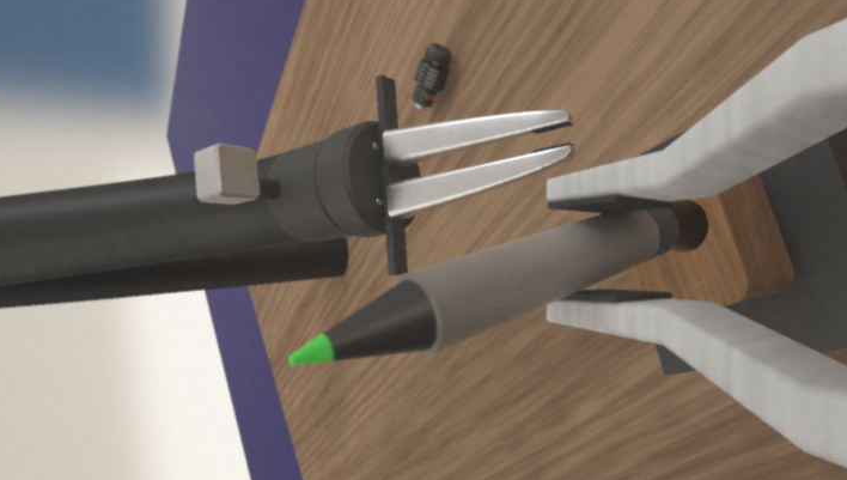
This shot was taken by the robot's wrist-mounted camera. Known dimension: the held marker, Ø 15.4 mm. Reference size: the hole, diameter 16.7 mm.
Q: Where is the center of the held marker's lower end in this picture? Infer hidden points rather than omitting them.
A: [654, 227]

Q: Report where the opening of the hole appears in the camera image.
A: [682, 225]

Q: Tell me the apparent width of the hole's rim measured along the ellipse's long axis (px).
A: 54 px

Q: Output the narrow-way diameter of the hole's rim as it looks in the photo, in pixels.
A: 50 px

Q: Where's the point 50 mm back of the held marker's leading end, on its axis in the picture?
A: [529, 273]

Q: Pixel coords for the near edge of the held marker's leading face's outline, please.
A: [677, 225]

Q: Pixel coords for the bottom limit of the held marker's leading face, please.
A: [657, 251]

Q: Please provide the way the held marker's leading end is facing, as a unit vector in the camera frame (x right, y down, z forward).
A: [0.75, -0.24, 0.62]

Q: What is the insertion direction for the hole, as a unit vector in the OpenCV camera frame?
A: [0.77, -0.08, 0.63]

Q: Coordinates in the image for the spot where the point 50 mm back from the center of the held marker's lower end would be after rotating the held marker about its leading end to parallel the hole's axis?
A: [524, 236]

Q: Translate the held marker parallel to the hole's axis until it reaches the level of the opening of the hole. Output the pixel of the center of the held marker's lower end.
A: [700, 224]

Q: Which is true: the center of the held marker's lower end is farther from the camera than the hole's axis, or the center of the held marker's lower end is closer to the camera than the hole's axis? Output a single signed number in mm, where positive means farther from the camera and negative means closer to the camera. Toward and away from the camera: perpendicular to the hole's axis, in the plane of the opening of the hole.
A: -6

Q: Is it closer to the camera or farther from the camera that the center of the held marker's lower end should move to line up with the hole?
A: Farther

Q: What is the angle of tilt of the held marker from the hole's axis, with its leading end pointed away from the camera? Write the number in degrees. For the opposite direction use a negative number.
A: 0

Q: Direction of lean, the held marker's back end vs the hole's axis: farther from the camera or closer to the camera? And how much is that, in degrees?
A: 0°

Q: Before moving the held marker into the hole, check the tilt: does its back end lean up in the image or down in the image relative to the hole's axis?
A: Down

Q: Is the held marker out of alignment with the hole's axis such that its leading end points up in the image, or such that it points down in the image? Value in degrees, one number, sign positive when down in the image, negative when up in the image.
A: -9

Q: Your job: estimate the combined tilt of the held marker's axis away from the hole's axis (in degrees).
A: 9°
